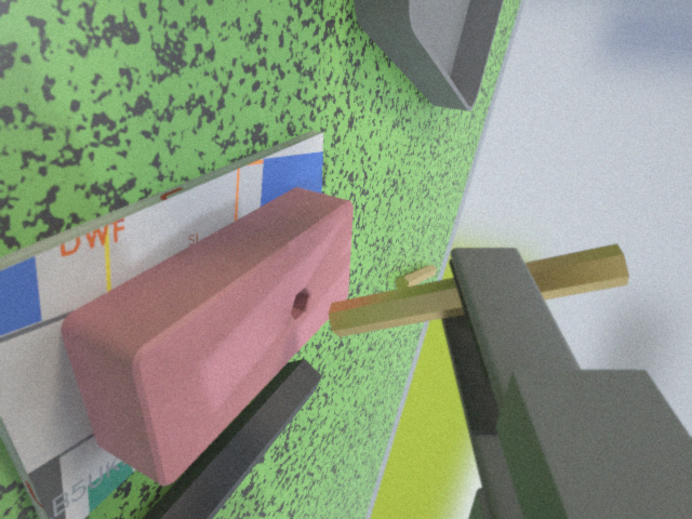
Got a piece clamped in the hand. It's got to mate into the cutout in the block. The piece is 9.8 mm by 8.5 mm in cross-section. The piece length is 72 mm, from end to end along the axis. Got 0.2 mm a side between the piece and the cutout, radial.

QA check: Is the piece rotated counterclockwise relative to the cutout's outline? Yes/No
Yes

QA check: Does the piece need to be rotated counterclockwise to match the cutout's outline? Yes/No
No

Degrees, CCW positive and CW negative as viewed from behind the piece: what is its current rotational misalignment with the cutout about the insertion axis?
6°

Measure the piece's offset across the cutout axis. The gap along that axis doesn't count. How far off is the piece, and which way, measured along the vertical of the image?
1 mm toward the bottom

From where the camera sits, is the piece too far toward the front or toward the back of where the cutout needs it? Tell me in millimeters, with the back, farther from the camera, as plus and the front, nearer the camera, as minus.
-2 mm

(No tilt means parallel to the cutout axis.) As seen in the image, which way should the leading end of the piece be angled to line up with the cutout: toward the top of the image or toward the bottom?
top

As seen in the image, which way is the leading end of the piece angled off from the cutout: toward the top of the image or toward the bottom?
bottom

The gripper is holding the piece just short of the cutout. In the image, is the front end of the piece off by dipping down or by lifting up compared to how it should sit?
down
